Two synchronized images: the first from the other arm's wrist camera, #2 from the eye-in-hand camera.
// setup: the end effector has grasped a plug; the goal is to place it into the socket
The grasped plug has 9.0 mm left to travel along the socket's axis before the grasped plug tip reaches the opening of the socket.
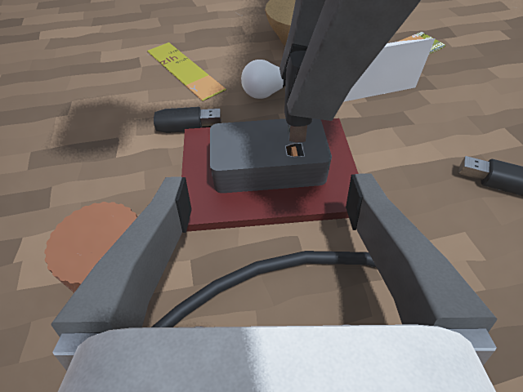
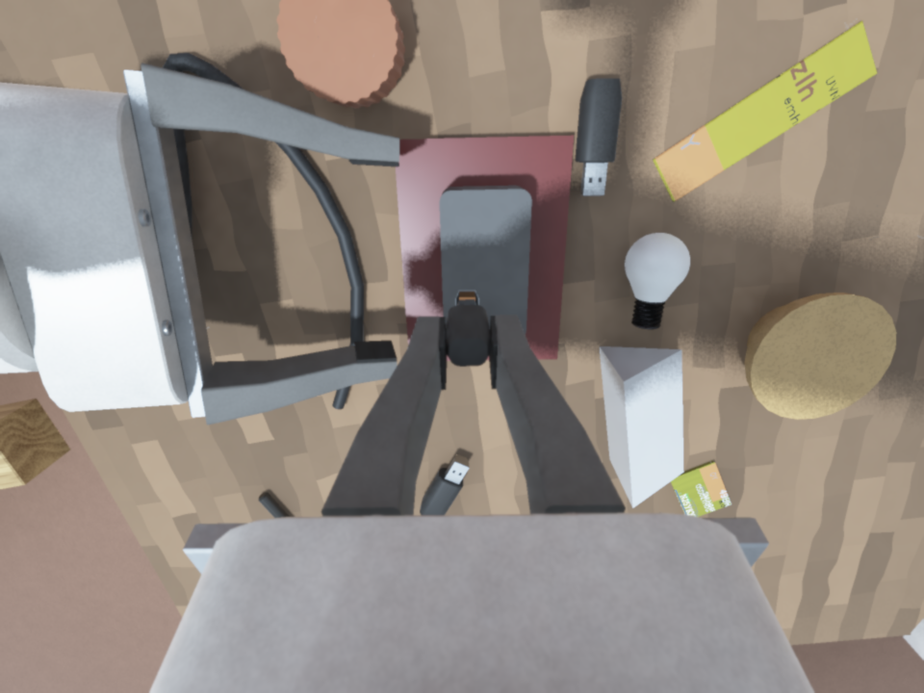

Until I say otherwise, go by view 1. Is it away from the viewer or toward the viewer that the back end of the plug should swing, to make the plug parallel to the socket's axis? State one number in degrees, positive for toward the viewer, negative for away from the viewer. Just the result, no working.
0
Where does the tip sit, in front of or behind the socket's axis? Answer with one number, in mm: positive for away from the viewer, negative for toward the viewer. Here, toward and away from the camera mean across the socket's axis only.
0
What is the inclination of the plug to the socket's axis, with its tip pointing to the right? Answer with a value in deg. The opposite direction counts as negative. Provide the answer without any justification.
0
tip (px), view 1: [296, 136]
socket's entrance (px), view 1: [294, 150]
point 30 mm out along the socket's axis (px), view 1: [299, 99]
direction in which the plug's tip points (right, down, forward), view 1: [0.01, 0.60, 0.80]
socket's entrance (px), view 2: [467, 300]
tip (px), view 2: [466, 308]
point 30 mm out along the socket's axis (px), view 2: [468, 329]
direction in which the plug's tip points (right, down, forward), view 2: [0.01, -0.40, 0.92]
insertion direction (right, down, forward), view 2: [0.01, -0.40, 0.92]
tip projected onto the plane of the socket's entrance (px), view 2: [466, 301]
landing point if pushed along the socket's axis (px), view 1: [295, 150]
